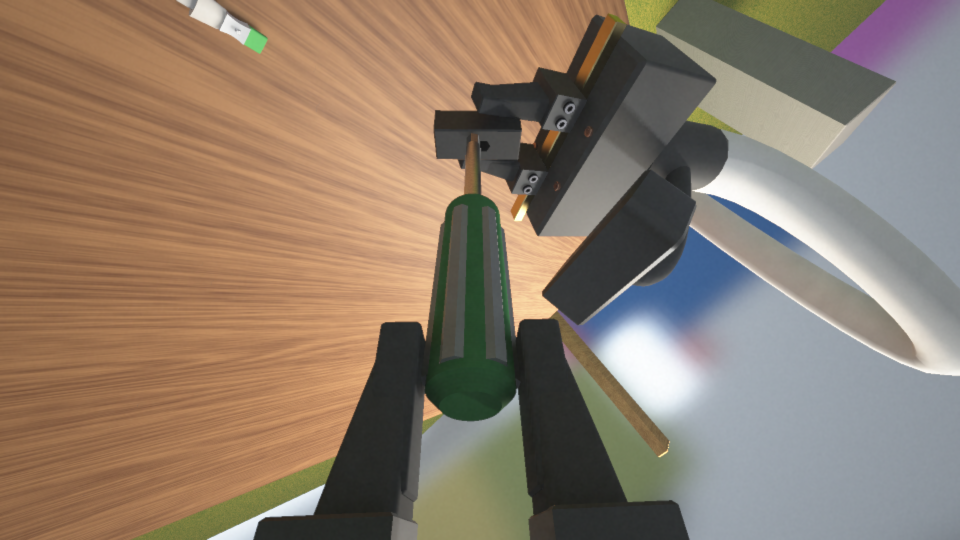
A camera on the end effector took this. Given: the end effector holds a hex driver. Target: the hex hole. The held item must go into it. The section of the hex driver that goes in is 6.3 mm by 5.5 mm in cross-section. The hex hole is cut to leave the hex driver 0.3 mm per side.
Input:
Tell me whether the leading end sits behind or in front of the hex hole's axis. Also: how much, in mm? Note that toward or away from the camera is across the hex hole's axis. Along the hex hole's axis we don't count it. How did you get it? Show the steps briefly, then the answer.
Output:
Leading end at (473, 139), hex hole at (483, 146)
Gap along the axis ≈ 1.5 mm
Pushed straight in, it lands at (473, 137)
Its miss has a component of 9.3 px toward the viewer
Scale that way ≈ 1.82 px/mm
Offset = 9.3 / 1.82 = 5.1 mm
=> in front, 5.1 mm

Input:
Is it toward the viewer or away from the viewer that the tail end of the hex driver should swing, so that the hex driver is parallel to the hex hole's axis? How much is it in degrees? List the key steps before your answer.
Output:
If it were straight, the hex driver would be seen about 35° from end-on
It's seen about 22° from end-on
Its tail end leans 35 - 22 = 13° toward the viewer, so its leading end points away from the viewer
=> away, 13 degrees

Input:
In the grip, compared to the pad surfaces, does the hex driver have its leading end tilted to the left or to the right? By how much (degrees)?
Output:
right, 1 degree
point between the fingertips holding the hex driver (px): (470, 335)
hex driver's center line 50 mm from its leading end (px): (472, 193)
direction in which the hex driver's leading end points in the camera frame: [-0.02, -0.66, 0.75]
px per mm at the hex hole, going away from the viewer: 1.8
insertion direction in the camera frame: [-0.02, -0.82, 0.57]
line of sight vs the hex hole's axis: 36 degrees
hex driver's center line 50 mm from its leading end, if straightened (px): (473, 219)
